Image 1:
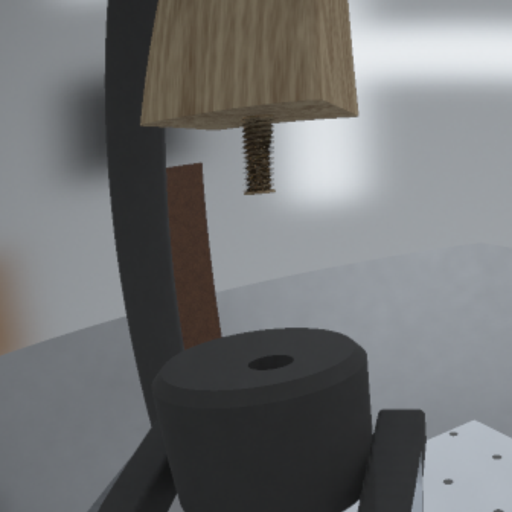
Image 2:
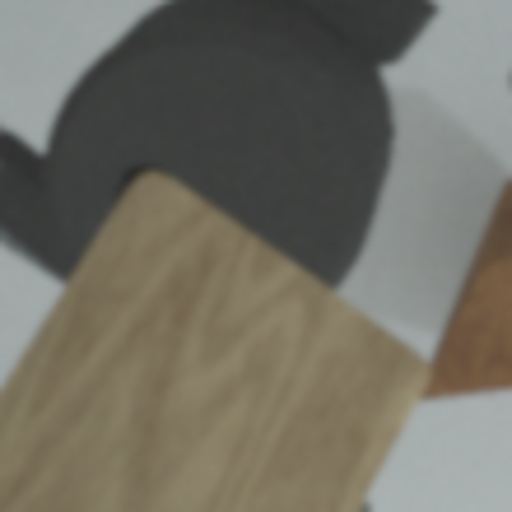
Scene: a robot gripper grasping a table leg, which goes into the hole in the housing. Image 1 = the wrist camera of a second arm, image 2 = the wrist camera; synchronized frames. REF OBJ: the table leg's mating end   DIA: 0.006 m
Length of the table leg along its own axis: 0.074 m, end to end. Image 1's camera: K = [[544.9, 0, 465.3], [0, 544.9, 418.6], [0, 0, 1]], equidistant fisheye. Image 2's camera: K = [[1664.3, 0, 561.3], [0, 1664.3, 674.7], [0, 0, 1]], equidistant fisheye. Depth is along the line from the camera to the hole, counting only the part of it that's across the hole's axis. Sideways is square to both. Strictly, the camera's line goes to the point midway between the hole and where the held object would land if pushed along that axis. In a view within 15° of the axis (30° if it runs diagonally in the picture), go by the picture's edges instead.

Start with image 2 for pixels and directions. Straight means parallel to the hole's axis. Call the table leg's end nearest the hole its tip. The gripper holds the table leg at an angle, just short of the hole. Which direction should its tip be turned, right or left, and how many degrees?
Left, 2 degrees
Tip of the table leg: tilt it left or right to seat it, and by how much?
Left by 2°
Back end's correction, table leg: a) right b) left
a
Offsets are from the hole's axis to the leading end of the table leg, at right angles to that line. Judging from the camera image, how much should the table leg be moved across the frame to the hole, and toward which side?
15 mm toward the left
